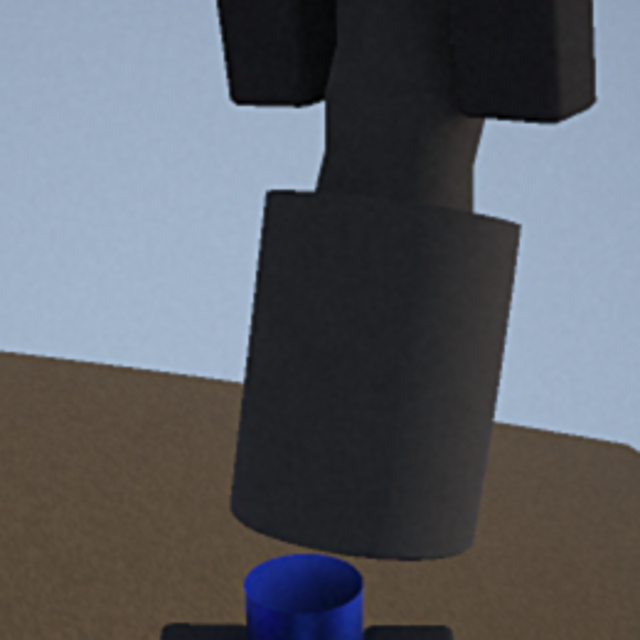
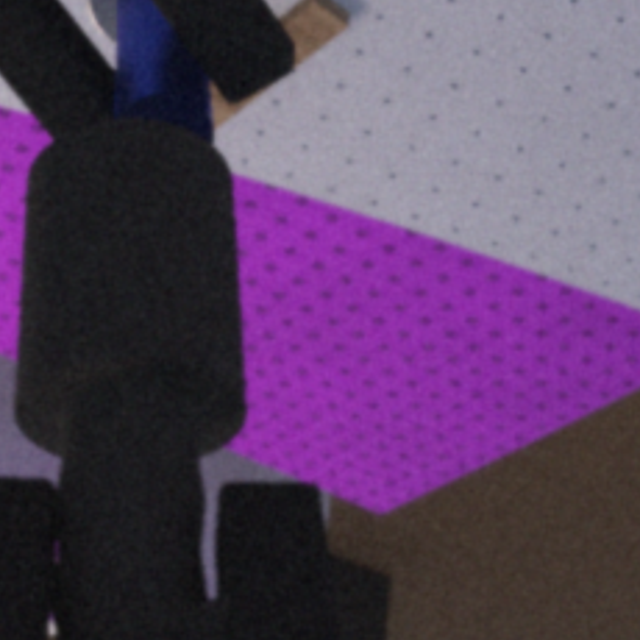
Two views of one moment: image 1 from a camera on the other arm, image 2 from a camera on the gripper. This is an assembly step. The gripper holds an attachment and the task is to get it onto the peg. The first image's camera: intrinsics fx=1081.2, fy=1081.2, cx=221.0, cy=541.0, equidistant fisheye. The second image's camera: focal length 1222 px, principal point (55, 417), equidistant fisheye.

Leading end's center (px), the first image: (351, 524)
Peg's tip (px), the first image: (303, 582)
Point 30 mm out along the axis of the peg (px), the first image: (290, 207)
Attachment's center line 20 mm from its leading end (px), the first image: (386, 267)
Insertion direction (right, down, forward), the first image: [0.06, 0.88, 0.46]
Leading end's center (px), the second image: (129, 185)
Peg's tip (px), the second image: (164, 136)
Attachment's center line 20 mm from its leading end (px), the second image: (130, 370)
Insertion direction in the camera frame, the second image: [0.05, -0.72, 0.69]
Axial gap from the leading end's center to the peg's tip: 5.2 mm
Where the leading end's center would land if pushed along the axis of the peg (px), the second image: (130, 154)
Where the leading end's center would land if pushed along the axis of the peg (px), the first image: (351, 583)
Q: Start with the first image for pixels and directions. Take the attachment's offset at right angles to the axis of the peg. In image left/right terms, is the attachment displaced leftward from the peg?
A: No
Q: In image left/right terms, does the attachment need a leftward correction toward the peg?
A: Yes
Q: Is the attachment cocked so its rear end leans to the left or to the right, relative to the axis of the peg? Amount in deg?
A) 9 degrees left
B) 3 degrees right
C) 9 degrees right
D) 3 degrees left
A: C
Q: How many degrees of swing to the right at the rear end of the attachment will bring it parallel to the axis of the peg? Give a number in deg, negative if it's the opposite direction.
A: -9
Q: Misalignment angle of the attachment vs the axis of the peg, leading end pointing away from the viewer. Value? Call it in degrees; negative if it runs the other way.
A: -13
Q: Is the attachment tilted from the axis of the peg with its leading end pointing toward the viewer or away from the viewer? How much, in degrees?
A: 13 degrees toward
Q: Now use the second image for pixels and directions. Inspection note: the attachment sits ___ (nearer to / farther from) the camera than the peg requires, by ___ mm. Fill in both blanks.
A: Farther from, 2.1 mm
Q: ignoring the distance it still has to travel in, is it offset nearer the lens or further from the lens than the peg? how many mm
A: further from the lens, 2.1 mm
